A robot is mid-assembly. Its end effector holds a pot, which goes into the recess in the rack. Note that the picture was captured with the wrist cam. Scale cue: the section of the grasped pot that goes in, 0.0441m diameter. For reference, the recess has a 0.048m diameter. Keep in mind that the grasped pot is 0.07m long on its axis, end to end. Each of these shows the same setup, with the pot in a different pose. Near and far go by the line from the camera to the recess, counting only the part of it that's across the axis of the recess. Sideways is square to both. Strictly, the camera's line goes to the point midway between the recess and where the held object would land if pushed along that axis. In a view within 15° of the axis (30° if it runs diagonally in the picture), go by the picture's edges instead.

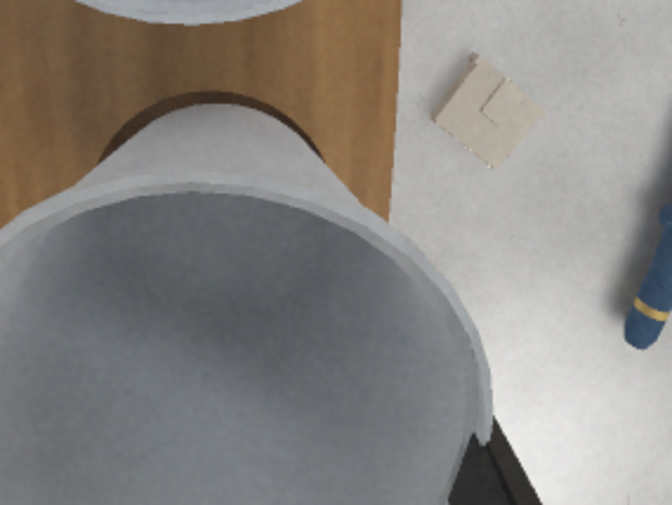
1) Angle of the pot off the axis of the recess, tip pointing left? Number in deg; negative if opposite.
0
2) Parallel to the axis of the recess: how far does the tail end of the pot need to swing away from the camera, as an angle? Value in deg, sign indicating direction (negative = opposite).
0
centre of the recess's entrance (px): (211, 212)

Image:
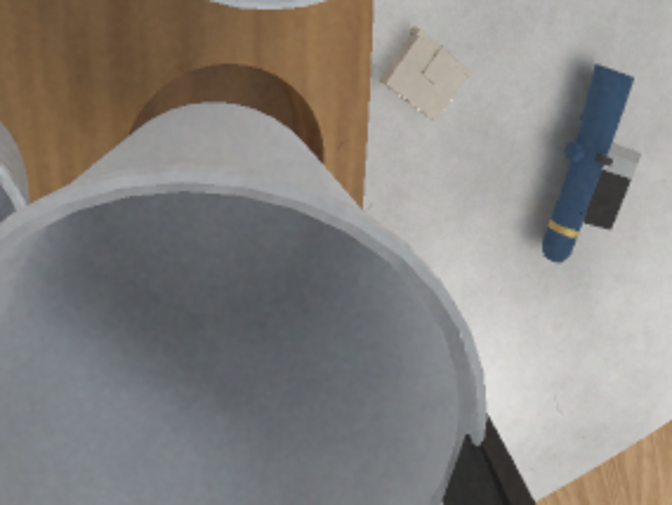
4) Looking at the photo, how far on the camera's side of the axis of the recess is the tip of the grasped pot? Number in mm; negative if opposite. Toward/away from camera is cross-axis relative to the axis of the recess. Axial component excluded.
+4
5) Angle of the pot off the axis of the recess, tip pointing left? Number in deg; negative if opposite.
-10
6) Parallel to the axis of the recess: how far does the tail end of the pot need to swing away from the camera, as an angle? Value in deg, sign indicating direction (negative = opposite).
+6
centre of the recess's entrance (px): (226, 165)

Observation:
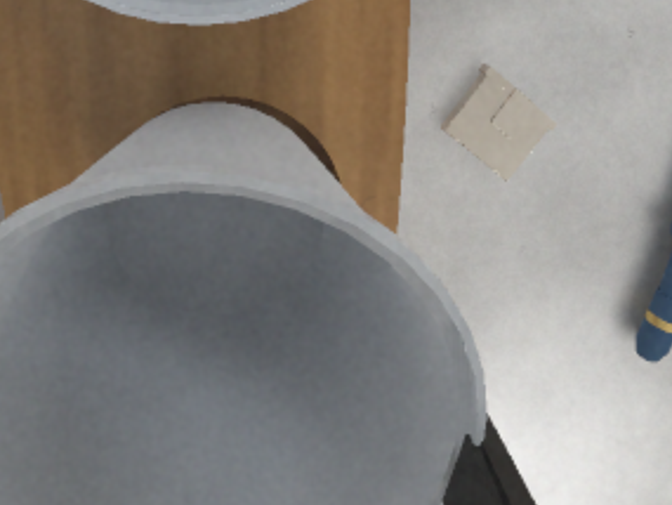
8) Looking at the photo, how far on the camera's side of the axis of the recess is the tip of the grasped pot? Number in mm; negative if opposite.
+1
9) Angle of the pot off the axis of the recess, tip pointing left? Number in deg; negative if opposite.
+3
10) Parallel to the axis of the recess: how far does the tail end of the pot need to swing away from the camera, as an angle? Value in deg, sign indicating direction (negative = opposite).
-1
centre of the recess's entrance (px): (224, 215)
